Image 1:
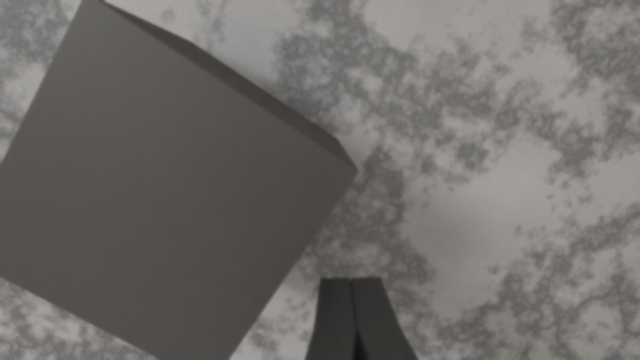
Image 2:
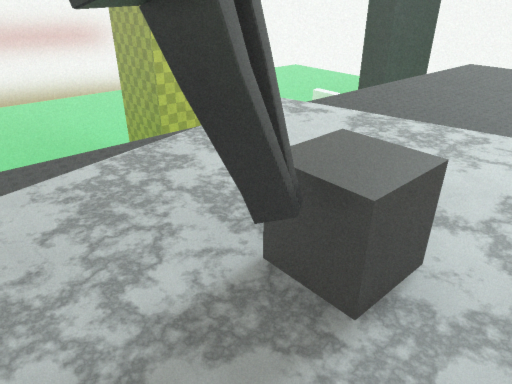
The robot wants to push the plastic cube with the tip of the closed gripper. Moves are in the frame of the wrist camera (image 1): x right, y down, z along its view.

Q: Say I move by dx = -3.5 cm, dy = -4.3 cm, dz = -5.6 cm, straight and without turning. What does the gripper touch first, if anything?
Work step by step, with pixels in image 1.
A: Path of the gripper's tip: [348, 303] to [91, 100]
Height above the table: 5.4 cm to 9.8 cm
After 1.3 cm, a finger hits the plastic cube at [296, 258].
Answer: The plastic cube
